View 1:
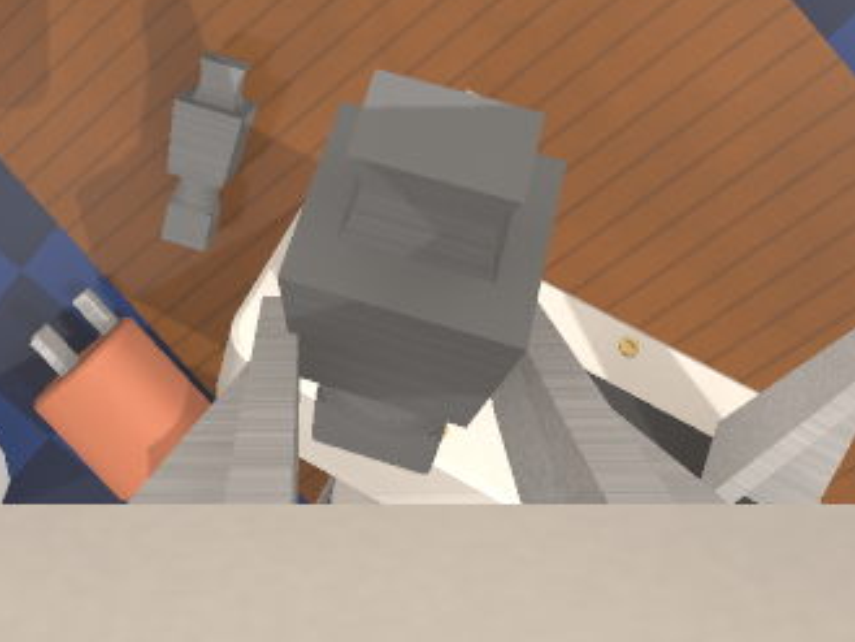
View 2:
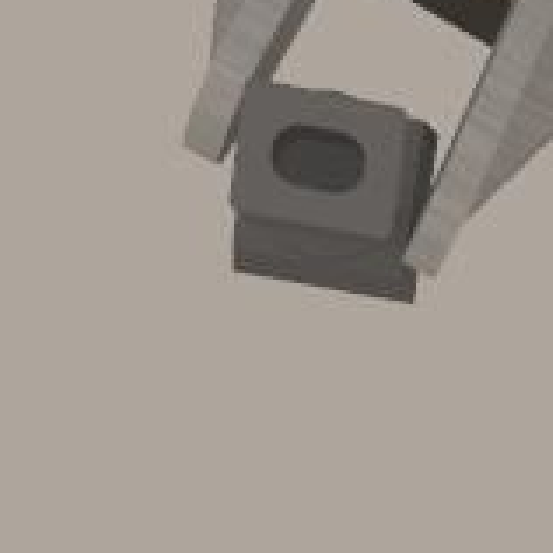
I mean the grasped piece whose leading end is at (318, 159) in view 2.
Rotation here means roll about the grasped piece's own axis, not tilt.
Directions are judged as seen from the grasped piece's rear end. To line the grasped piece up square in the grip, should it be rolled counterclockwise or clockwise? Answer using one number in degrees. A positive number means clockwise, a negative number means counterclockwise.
-17

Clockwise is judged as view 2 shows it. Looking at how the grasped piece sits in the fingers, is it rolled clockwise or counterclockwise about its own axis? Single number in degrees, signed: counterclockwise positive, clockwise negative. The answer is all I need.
17
